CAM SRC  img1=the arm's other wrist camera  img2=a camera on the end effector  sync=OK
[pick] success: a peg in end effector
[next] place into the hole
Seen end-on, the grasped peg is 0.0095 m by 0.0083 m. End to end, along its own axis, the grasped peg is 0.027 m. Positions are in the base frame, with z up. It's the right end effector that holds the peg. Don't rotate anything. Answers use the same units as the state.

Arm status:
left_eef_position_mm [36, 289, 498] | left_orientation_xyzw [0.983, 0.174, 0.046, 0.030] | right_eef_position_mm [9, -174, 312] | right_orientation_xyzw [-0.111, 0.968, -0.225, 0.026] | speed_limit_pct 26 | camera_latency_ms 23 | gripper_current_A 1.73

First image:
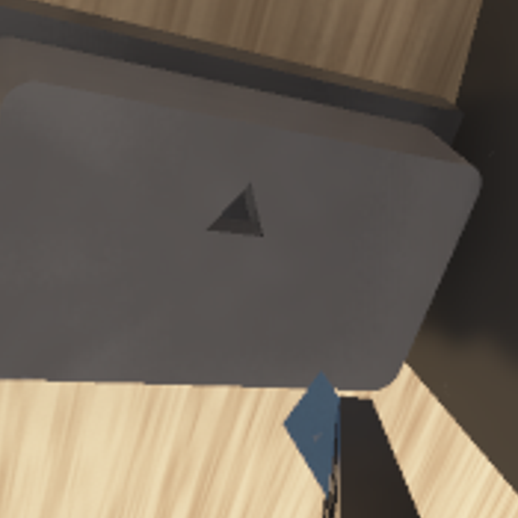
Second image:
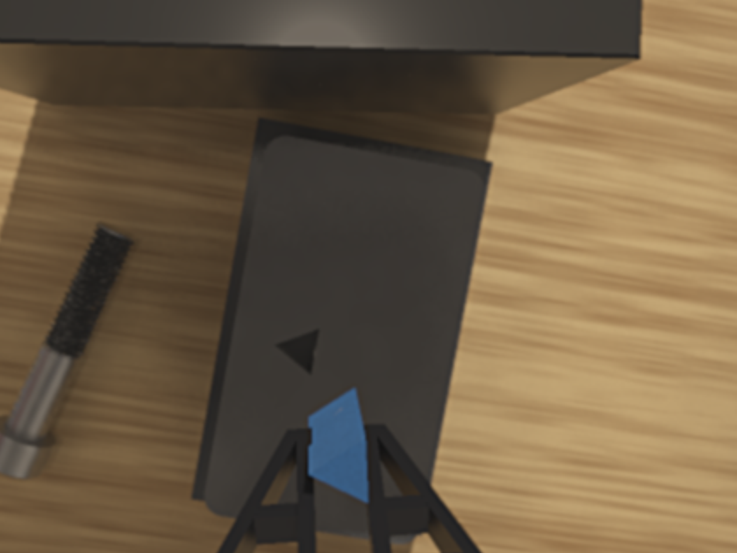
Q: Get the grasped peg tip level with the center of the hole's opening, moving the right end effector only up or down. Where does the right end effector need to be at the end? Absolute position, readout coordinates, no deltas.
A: [9, -174, 271]
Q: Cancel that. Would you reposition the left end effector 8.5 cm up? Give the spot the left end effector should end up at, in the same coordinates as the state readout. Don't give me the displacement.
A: [36, 289, 583]
